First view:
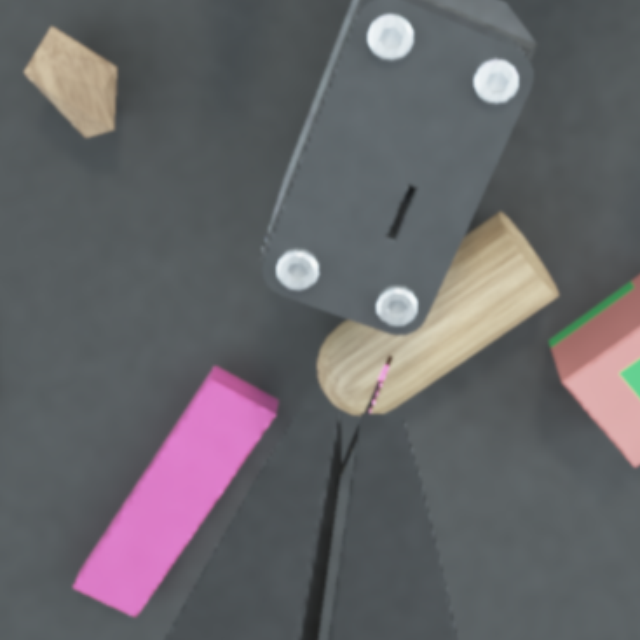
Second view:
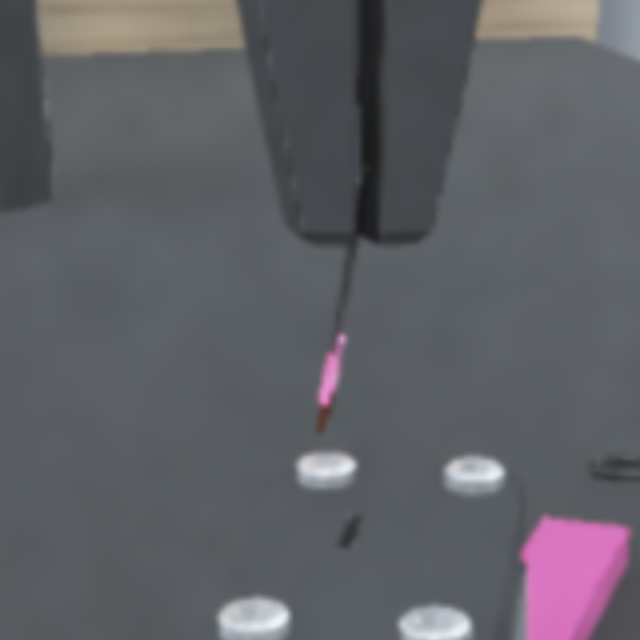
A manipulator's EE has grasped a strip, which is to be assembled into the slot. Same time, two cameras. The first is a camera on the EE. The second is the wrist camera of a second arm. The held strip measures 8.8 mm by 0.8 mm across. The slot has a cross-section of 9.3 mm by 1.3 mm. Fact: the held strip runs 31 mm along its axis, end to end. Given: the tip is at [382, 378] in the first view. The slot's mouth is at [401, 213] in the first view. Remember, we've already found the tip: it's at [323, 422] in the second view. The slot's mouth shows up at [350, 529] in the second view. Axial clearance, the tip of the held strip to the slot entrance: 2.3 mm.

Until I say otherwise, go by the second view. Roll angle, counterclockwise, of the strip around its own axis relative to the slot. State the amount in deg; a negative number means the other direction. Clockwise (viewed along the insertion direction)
2

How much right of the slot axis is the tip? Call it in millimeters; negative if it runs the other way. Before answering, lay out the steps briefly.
Tip at [323, 422], slot at [350, 529]
Gap along the axis ≈ 2.3 mm
Pushed straight in, it lands at [324, 440]
Its miss has a component of 23.0 px left
Scale that way ≈ 8.77 px/mm
Offset = 23.0 / 8.77 = 2.6 mm
=> -2.6

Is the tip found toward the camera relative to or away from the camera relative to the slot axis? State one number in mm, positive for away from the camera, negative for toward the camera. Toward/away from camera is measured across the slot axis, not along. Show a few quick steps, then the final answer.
The second view: tip at [323, 422], slot at [350, 529]
The first view: tip at [382, 378], slot at [401, 213]
Let g be the gap along the axis, d the offset away from the second view's camera, and s the offset to the right in the second view
s ≈ -2.6 mm
In the second view it looks 13.1 mm out along the axis: 0.92 g + 0.39 d = 13.1
In the first view it looks 27.2 mm out along the axis: 0.32 g + 0.92 d - 0.23 s = 27.2
Solving: g = 2.3 mm, d = 28.1 mm
=> 28.1

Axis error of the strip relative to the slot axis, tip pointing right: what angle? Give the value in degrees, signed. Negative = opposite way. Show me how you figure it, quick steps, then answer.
Tip at [323, 422]
30 mm back along its center line: [363, 176]
If it were straight, that would be at [314, 170]
The difference has a component of 48.6 px right
At about 8.84 px/mm, that's 48.6 / 8.84 = 5.5 mm
Its tail end leans asin(5.5 / 30) = 11° that way, so its tip points left
=> -11

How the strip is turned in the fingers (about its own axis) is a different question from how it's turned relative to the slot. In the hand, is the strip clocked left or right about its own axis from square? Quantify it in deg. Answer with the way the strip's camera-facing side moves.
Left, 18°

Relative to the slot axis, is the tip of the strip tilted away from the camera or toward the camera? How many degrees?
Away, 1°
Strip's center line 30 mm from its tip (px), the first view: [343, 464]
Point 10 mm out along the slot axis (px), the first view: [402, 234]
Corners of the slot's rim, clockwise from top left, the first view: [409, 185], [416, 188], [394, 240], [387, 237]
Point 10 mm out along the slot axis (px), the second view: [347, 441]
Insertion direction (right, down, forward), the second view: [0.00, 0.90, 0.44]
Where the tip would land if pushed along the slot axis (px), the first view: [382, 372]
